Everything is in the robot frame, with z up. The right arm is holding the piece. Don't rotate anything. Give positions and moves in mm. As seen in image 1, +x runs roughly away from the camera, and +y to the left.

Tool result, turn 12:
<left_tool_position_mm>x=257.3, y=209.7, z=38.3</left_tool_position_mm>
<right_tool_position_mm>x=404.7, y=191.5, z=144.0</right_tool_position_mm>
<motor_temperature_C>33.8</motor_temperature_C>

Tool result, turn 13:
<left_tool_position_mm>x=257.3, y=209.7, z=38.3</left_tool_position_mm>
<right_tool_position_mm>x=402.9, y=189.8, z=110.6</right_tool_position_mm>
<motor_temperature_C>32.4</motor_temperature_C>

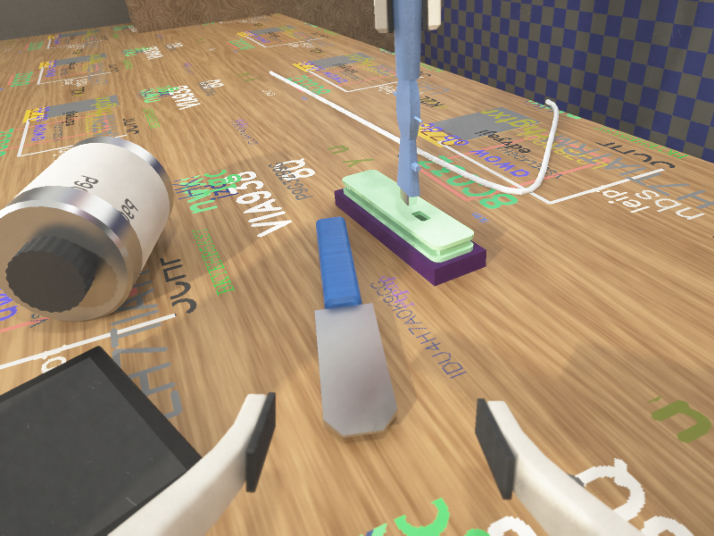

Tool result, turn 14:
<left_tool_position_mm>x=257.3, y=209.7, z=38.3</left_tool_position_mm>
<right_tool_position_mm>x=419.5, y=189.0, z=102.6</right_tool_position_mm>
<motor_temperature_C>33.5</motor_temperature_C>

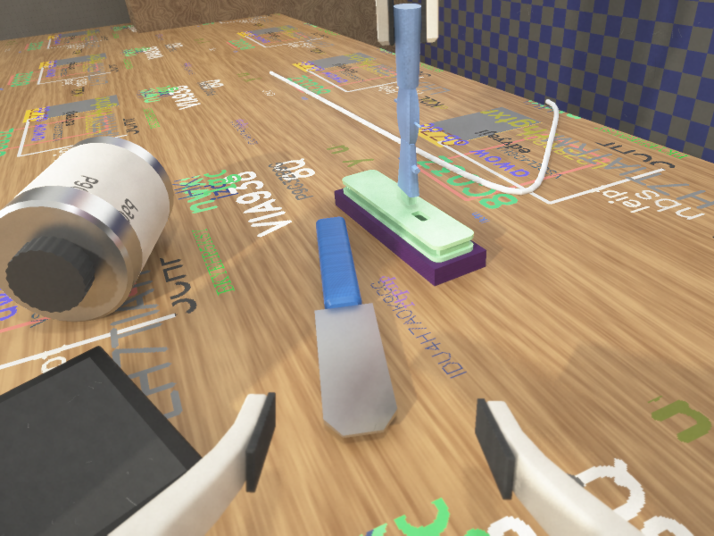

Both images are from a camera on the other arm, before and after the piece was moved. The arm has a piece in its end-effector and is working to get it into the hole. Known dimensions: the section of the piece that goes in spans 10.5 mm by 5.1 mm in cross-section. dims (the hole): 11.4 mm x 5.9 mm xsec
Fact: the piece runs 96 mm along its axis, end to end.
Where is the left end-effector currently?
x=257.3, y=209.7, z=38.3
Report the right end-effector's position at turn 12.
x=404.7, y=191.5, z=144.0
